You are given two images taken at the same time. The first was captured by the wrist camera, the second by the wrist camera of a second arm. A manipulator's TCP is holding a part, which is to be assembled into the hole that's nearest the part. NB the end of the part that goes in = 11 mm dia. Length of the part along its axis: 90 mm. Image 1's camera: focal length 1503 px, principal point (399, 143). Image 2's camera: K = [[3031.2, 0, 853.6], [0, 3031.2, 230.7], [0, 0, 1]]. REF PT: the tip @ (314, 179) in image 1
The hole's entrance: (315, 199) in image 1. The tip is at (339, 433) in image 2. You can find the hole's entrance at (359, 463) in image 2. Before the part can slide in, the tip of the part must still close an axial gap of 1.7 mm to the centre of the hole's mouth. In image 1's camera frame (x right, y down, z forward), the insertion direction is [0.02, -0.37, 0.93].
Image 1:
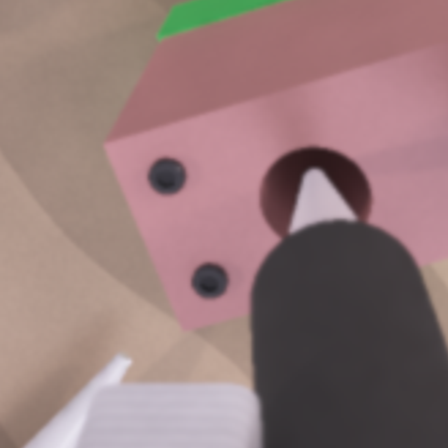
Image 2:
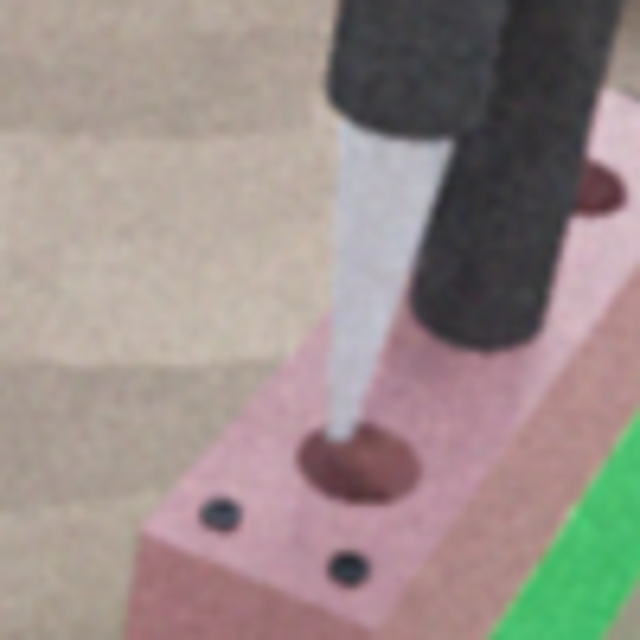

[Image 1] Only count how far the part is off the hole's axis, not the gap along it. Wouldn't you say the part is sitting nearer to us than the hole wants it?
Yes

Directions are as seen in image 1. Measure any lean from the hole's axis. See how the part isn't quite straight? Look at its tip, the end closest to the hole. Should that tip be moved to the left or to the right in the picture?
Right

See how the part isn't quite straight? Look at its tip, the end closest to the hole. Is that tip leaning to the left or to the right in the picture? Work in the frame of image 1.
Left

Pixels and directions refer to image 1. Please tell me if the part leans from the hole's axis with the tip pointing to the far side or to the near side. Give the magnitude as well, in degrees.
8° to the far side

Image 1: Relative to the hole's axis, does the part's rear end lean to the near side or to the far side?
Near side

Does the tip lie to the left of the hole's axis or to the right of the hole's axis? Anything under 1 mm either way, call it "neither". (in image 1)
neither
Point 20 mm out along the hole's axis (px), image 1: (300, 281)
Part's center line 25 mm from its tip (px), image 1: (329, 257)
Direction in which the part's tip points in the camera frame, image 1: [-0.11, -0.27, 0.96]
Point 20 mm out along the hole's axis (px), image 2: (391, 306)
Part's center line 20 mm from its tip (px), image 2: (372, 256)
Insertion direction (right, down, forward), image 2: [-0.25, 0.79, 0.56]
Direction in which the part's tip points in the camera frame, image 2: [-0.23, 0.88, 0.42]
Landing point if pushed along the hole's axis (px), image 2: (336, 446)
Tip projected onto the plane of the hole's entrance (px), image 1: (315, 173)

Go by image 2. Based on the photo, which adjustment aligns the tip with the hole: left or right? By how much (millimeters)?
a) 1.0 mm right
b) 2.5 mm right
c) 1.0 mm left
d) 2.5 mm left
b

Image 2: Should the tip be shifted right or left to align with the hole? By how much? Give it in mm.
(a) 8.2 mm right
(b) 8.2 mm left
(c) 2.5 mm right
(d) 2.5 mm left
c
